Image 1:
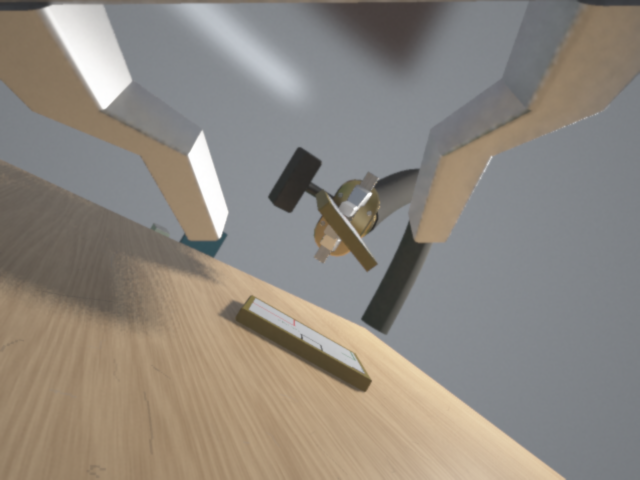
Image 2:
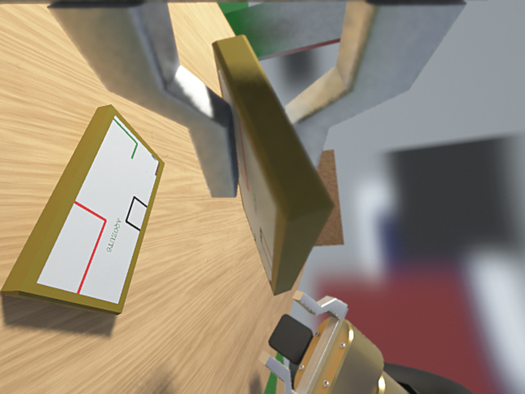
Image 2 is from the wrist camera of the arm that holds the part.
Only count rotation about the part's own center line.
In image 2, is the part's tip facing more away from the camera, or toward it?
away
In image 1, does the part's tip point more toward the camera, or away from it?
toward
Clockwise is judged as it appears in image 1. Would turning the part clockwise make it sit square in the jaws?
no
